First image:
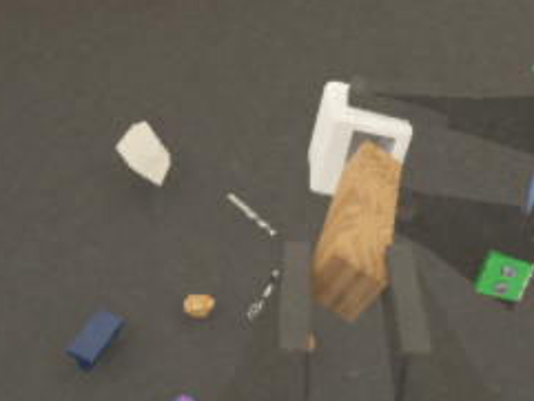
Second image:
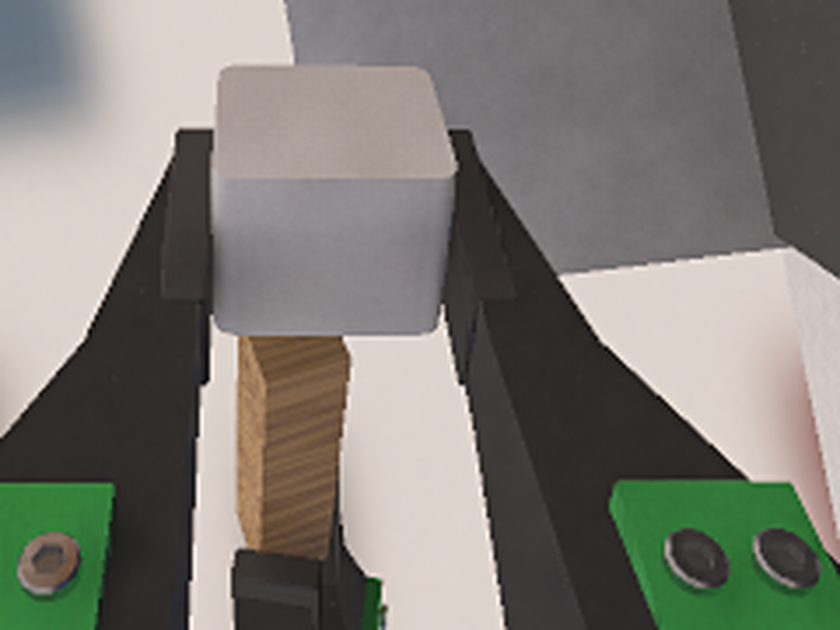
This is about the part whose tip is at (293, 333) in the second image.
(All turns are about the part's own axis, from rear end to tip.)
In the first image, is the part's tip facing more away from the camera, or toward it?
Away
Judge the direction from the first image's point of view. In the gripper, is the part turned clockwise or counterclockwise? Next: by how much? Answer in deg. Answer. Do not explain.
Clockwise, 30°
